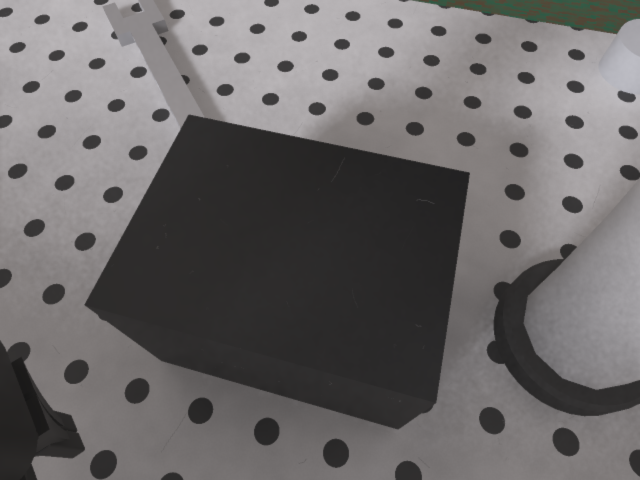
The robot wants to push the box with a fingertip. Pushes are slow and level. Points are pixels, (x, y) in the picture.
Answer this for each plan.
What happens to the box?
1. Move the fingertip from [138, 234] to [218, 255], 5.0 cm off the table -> It slides along with almost no turn.
